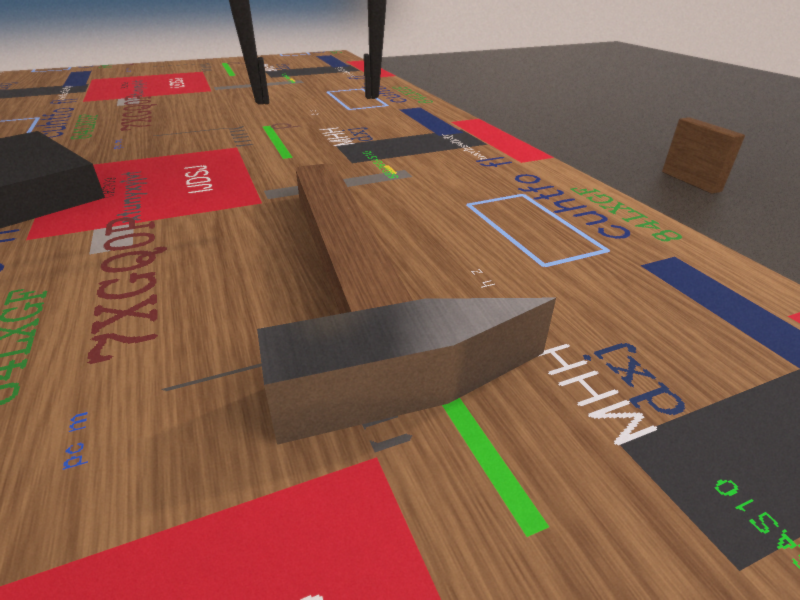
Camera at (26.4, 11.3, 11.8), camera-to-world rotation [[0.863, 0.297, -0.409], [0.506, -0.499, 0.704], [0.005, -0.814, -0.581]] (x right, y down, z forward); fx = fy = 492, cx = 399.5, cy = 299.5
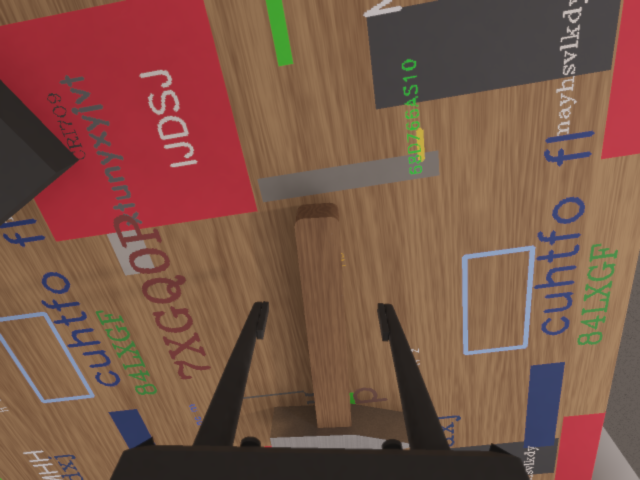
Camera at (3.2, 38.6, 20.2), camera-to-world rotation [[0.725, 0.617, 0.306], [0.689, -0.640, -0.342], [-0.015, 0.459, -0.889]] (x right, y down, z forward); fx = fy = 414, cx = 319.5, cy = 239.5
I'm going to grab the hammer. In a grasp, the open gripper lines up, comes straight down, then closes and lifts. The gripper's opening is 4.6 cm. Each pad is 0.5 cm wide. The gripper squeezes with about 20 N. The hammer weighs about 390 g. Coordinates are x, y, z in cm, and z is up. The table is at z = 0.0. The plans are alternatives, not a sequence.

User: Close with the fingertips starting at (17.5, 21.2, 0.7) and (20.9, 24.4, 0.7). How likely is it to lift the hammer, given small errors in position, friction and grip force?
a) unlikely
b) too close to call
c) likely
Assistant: c

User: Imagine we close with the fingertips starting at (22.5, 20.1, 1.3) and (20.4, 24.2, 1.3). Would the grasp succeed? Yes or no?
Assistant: Yes

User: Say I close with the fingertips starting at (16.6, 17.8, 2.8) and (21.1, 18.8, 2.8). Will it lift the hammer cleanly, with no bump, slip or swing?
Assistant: No

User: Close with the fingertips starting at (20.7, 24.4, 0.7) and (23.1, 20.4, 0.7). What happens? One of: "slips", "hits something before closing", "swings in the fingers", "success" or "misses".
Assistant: success

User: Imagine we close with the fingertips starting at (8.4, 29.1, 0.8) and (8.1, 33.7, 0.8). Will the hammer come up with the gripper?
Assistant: No

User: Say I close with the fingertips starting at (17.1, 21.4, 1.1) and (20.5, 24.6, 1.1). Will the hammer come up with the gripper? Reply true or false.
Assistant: true

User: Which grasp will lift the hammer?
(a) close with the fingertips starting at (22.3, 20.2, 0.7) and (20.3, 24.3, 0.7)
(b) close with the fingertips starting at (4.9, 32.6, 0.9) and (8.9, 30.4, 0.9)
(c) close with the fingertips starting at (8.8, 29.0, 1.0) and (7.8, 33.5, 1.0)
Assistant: (a)
